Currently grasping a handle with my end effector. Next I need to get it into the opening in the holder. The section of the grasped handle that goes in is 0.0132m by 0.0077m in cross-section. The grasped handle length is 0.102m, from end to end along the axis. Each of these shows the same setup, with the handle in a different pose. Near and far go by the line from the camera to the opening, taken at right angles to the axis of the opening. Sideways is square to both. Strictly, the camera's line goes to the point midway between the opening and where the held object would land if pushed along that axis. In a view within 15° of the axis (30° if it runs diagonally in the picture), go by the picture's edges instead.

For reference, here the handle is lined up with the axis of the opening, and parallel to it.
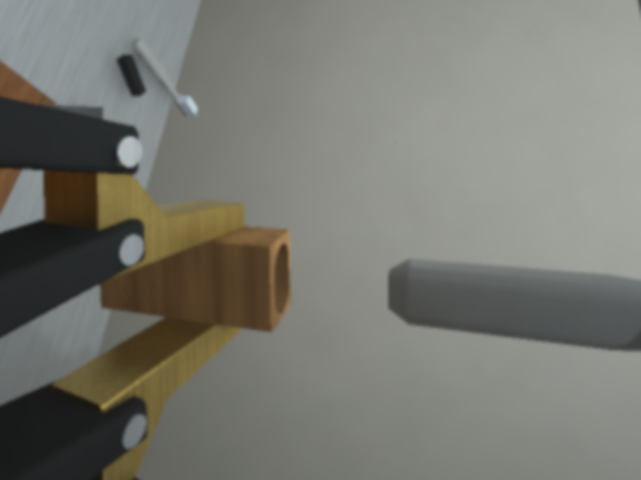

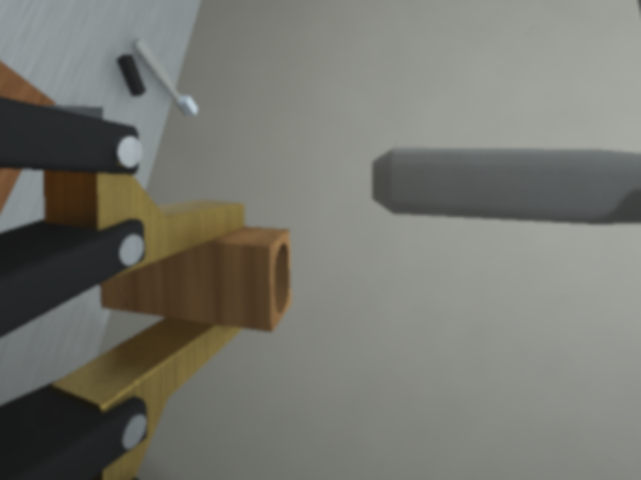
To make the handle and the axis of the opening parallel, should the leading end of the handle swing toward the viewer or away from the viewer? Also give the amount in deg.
0°

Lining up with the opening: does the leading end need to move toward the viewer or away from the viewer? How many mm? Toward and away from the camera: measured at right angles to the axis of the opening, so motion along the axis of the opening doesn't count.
away, 7 mm

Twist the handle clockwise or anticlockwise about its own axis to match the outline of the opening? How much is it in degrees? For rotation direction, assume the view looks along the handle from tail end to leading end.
clockwise, 1°
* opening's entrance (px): (282, 278)
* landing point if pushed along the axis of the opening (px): (279, 177)

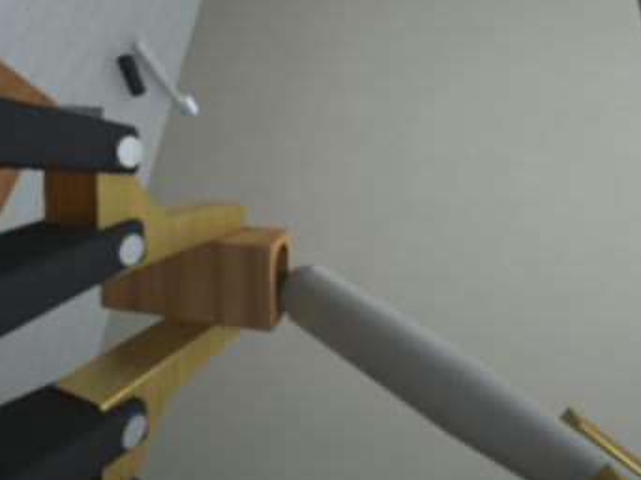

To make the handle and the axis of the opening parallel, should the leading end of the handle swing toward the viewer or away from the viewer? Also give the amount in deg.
toward, 9°

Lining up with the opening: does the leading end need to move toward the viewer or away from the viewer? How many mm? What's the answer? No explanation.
0 mm

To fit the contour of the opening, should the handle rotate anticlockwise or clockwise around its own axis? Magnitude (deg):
anticlockwise, 11°
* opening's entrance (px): (282, 278)
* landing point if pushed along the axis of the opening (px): (282, 282)

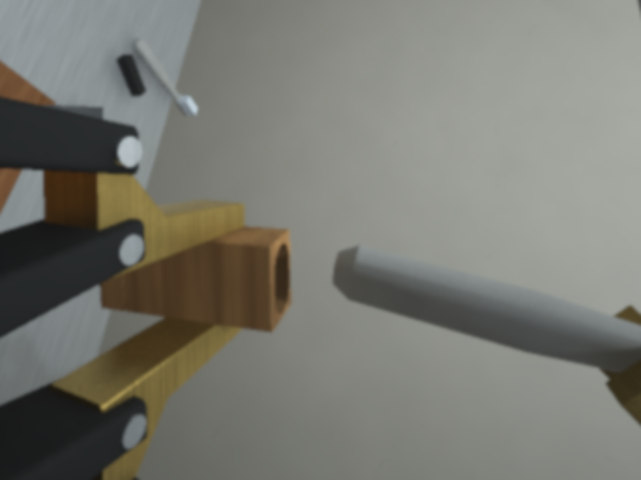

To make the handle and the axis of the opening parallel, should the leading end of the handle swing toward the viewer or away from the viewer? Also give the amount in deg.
away, 5°

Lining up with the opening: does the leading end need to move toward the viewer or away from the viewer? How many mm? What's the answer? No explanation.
away, 1 mm

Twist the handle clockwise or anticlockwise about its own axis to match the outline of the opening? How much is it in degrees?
clockwise, 26°
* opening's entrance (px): (282, 278)
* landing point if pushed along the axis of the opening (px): (282, 262)

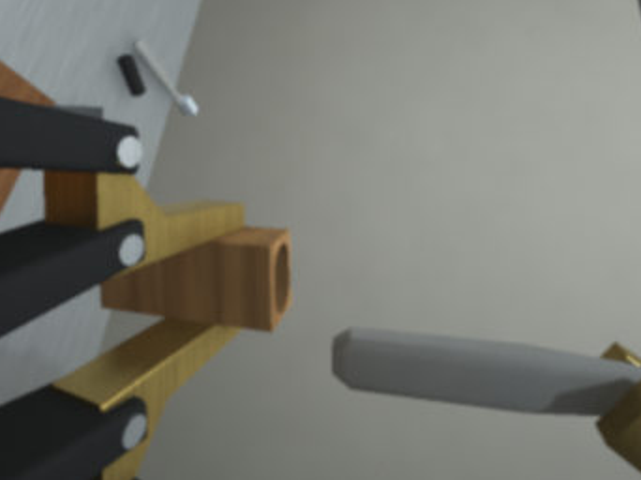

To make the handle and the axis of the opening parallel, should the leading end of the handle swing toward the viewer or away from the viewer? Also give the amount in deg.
away, 3°

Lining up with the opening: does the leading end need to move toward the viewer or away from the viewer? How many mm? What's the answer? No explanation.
toward, 10 mm

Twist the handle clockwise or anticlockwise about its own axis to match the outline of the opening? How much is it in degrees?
0°
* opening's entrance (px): (282, 278)
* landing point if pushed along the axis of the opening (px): (286, 348)

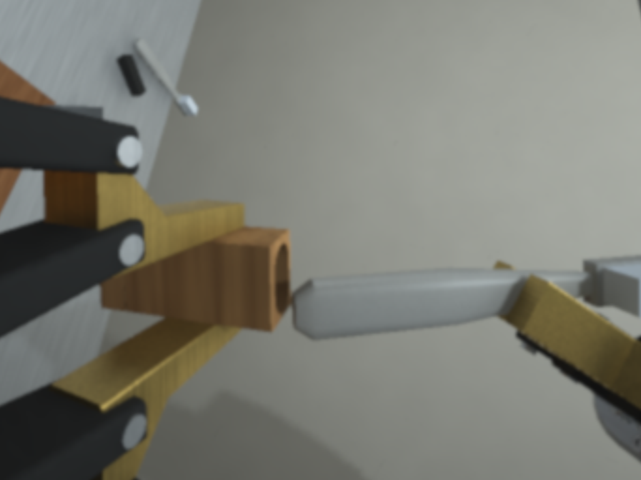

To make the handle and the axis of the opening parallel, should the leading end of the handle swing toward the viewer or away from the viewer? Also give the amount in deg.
away, 26°

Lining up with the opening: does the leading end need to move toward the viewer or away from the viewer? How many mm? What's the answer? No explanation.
toward, 3 mm

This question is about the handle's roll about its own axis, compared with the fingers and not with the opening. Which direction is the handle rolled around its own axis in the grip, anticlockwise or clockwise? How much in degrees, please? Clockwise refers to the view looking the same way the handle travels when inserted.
0°

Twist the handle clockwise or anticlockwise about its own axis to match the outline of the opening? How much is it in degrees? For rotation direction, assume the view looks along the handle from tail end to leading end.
anticlockwise, 4°
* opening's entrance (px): (282, 278)
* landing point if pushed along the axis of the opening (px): (282, 309)
